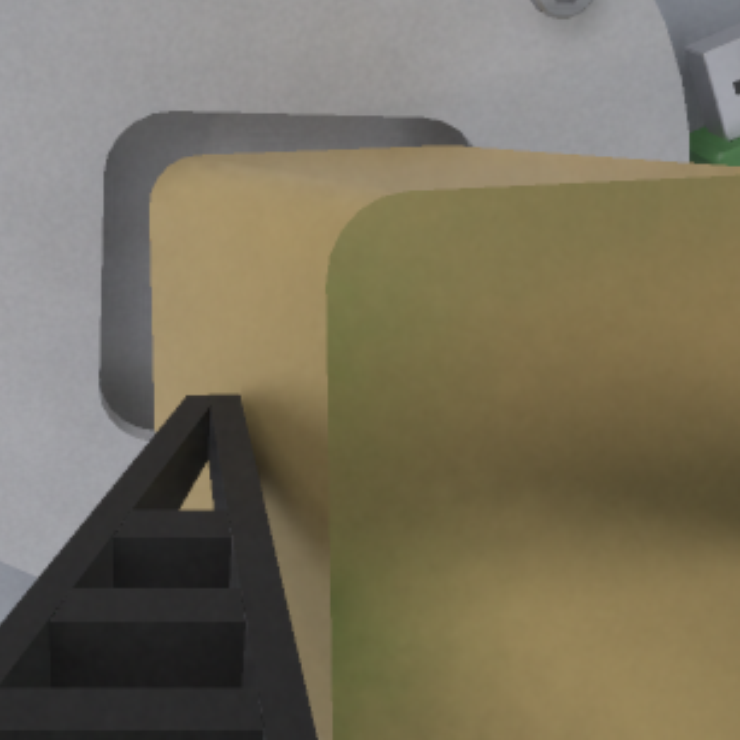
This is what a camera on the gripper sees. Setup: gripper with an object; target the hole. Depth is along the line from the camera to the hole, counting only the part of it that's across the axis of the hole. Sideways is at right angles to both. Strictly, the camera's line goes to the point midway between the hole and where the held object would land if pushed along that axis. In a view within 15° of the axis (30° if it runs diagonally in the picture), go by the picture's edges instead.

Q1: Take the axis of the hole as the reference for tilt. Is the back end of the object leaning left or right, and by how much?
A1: Right, 16°

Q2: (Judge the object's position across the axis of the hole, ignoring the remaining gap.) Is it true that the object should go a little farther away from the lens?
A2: Yes

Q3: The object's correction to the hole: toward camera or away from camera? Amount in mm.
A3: Away from camera, 1.2 mm.

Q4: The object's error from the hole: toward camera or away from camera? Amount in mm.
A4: Toward camera, 1.2 mm.

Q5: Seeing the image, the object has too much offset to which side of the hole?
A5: The right

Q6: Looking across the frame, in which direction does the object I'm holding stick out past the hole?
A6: To the right.

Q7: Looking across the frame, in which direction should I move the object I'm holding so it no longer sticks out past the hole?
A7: To the left.

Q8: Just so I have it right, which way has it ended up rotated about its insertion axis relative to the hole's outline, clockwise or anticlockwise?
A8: Anticlockwise

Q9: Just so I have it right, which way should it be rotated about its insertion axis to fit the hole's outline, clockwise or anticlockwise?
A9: Clockwise

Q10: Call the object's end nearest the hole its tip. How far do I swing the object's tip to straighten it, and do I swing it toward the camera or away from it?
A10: 10°, toward the camera

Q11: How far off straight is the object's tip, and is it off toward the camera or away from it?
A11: 10°, away from the camera

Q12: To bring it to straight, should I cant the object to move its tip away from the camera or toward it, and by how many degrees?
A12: Tip toward the camera, 10°
